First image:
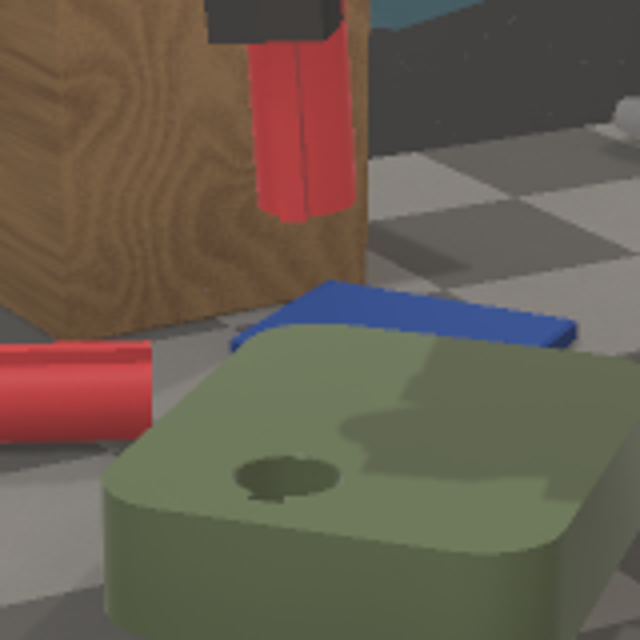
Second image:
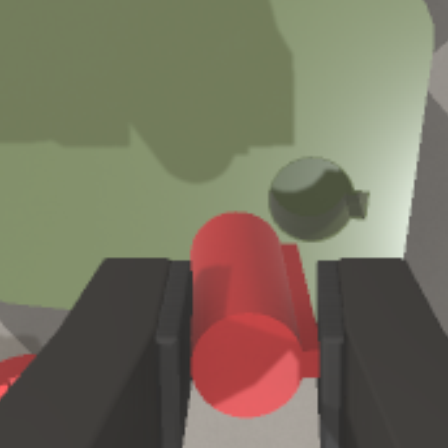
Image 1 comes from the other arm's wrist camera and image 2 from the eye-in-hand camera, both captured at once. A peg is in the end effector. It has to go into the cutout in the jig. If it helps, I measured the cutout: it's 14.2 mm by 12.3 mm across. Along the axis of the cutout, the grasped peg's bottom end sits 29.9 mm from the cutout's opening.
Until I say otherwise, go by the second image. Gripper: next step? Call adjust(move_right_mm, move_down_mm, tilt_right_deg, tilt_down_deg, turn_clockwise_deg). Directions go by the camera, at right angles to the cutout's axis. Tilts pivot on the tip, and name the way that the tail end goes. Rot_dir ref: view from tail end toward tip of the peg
adjust(10.4, 0.0, -3, -3, 7)

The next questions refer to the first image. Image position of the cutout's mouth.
(287, 474)

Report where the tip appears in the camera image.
(307, 200)

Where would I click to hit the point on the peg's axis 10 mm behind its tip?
(302, 117)

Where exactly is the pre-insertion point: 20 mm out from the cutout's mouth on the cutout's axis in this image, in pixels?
(287, 310)

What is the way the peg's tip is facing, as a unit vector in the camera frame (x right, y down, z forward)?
[0.07, 0.93, 0.36]

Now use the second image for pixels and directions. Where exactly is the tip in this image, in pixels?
(236, 255)

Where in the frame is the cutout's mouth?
(311, 200)

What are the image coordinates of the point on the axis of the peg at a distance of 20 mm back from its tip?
(242, 312)

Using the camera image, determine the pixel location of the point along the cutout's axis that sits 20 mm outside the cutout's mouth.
(316, 234)

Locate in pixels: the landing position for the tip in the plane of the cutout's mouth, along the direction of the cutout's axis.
(240, 200)

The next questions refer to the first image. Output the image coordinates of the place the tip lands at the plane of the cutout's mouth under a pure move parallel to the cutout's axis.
(306, 442)
